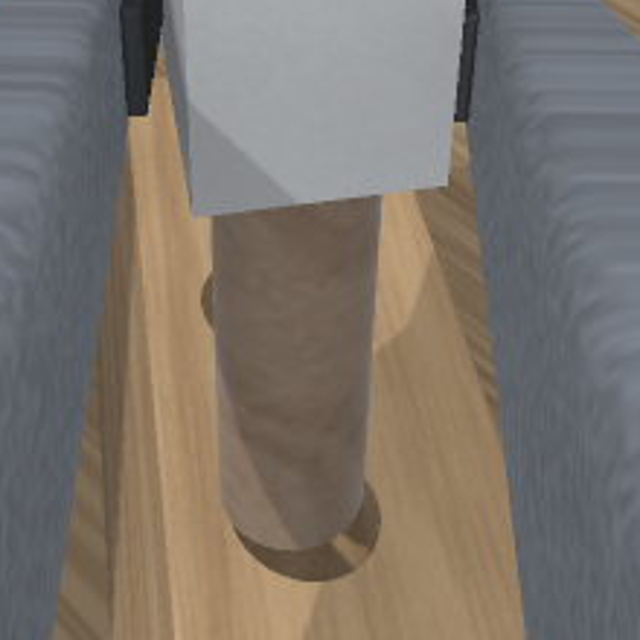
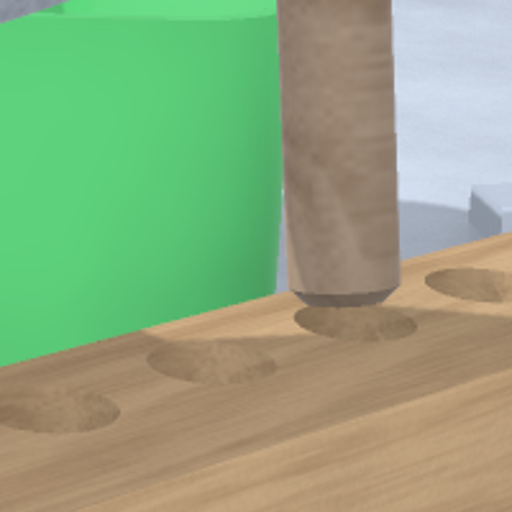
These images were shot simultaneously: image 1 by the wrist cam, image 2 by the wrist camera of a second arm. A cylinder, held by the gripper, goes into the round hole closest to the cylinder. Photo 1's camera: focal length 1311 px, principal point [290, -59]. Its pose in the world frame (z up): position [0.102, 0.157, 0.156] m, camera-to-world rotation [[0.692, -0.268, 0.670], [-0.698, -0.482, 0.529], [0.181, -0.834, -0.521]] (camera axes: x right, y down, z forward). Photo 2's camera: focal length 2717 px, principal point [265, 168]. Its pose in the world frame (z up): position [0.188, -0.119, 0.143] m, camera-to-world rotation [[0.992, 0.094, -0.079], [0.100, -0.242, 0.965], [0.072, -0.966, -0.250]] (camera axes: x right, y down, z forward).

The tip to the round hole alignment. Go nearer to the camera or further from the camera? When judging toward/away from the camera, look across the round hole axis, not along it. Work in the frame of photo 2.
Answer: nearer

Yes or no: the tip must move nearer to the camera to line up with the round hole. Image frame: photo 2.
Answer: yes

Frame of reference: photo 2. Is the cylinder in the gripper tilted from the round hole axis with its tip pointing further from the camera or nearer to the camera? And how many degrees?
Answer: 7.3° nearer

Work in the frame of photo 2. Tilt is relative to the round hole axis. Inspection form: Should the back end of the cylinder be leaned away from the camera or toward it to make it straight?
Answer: The back end should be leaned 7.3° toward the camera.

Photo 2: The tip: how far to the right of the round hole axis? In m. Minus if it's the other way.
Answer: -0.001

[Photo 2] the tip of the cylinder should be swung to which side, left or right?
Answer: left

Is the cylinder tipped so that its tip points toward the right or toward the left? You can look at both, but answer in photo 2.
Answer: Its tip points toward the right.

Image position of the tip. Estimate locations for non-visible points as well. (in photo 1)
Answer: [291, 496]

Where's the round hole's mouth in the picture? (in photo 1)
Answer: [305, 509]

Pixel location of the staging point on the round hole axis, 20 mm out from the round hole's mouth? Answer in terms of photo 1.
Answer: [346, 373]

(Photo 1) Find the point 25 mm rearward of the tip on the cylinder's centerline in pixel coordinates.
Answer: [293, 317]

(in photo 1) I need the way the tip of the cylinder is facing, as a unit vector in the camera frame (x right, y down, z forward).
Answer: [-0.01, 0.85, 0.53]

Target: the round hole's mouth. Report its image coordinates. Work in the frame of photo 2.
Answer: [355, 321]

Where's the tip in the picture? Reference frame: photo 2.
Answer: [344, 300]

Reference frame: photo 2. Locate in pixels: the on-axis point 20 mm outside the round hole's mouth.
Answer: [368, 163]

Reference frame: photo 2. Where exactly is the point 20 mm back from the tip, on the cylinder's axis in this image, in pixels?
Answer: [338, 138]

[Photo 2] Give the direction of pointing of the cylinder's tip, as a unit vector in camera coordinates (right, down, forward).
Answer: [0.04, 0.99, 0.12]

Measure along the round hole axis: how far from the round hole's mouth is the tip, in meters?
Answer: 0.002 m

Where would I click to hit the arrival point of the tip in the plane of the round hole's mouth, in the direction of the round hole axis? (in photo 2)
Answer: [343, 318]

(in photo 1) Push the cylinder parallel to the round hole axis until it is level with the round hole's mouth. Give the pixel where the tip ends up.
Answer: [287, 510]
